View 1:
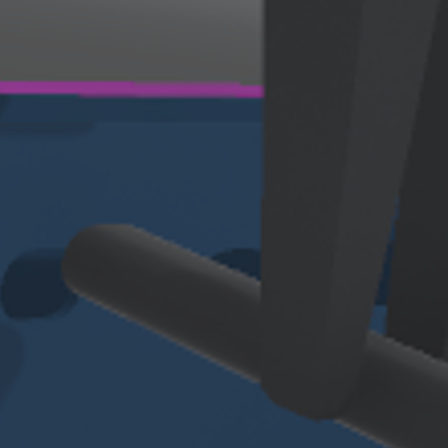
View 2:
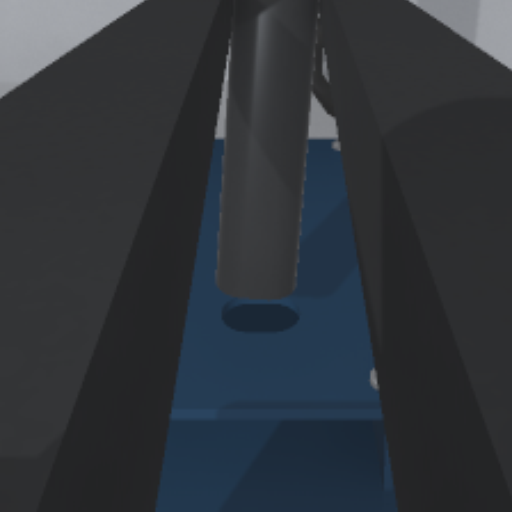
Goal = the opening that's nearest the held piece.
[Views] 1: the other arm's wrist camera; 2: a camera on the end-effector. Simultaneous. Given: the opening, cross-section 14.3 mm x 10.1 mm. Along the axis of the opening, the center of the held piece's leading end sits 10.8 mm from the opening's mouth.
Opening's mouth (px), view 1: (42, 285)
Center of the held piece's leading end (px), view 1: (104, 259)
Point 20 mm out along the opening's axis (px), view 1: (141, 326)
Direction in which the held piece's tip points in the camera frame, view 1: [-0.58, -0.29, 0.76]
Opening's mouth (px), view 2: (260, 313)
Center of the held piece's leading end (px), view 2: (255, 281)
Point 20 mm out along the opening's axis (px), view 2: (260, 212)
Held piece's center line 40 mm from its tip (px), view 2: (272, 55)
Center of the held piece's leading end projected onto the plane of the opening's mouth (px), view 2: (256, 337)
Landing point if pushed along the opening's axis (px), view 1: (52, 239)

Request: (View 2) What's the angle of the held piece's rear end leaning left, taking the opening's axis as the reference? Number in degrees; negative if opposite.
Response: -4

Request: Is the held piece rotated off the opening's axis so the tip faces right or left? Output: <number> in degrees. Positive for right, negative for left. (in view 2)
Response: -4

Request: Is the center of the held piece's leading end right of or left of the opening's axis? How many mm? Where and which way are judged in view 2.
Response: Left, 1 mm

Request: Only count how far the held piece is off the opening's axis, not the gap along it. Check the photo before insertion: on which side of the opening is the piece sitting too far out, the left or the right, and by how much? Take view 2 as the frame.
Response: The left, 1 mm

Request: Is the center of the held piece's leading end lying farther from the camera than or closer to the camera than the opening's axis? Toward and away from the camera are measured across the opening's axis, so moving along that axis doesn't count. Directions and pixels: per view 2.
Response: Closer

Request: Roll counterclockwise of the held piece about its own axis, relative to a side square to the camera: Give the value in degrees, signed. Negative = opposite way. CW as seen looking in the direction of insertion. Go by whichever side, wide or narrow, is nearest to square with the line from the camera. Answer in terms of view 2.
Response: 1

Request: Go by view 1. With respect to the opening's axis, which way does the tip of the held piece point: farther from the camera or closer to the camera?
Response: Farther

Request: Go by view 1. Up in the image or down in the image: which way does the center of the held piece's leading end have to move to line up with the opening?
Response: Down

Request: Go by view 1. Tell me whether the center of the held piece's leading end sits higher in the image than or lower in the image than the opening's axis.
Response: Higher
